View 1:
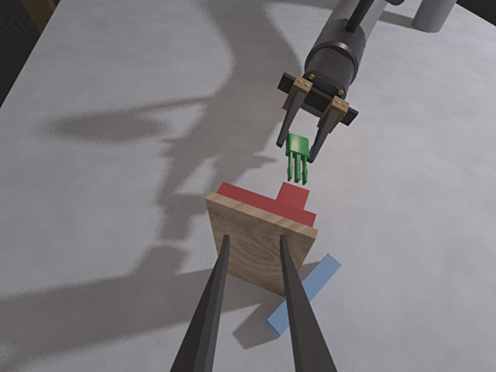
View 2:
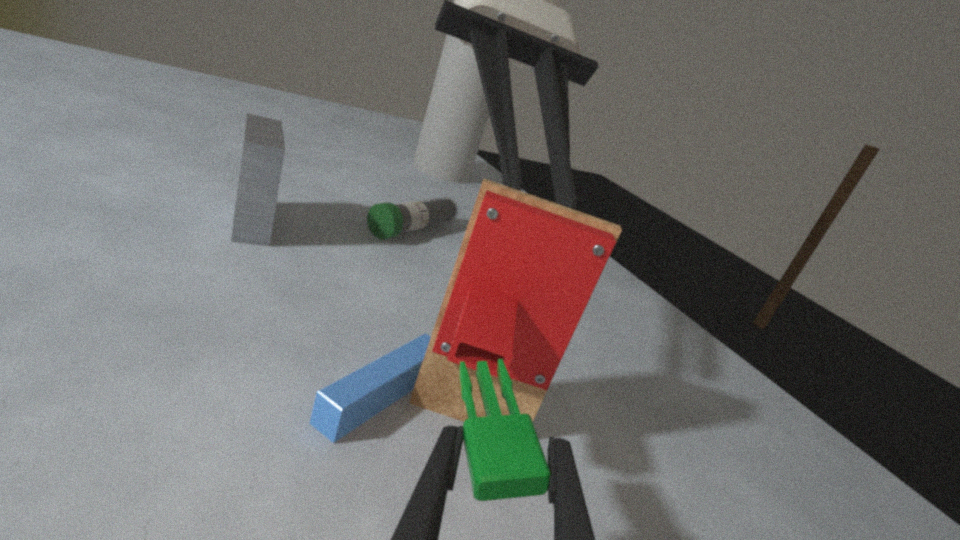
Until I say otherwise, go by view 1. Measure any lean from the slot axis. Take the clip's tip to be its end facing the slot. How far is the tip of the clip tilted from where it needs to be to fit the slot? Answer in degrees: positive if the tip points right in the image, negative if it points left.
+16°
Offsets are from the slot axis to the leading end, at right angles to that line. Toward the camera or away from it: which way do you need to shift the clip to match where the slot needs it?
Away
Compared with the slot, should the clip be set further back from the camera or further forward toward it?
Further back
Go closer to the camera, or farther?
Farther.
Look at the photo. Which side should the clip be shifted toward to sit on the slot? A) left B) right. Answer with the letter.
B
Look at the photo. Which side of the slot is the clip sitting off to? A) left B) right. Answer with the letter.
A
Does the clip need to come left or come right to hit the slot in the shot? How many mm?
Right, 1 mm
